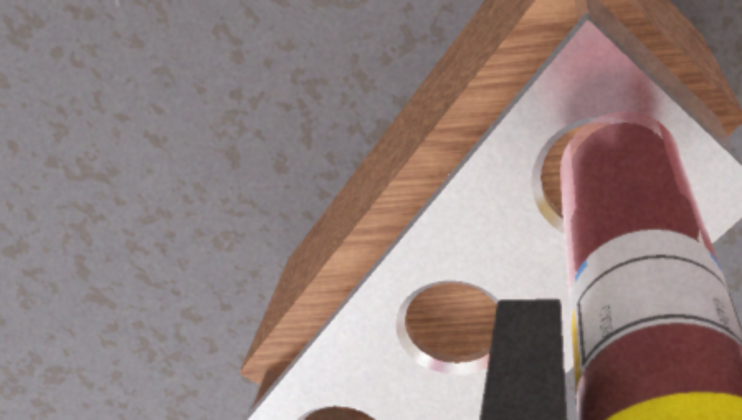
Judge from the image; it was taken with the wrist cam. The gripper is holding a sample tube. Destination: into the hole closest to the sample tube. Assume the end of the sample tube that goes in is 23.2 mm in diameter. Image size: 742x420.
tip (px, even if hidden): (620, 169)
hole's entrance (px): (597, 182)
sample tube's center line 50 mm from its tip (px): (650, 320)
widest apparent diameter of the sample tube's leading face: 110 px
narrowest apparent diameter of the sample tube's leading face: 100 px
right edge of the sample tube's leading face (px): (674, 157)
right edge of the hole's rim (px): (653, 170)
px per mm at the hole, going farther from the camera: 4.4
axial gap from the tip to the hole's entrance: 12.6 mm
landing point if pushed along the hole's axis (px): (614, 142)
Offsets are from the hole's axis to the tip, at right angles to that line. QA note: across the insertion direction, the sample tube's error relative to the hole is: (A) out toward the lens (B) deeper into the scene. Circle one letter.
A
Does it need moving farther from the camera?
Yes.
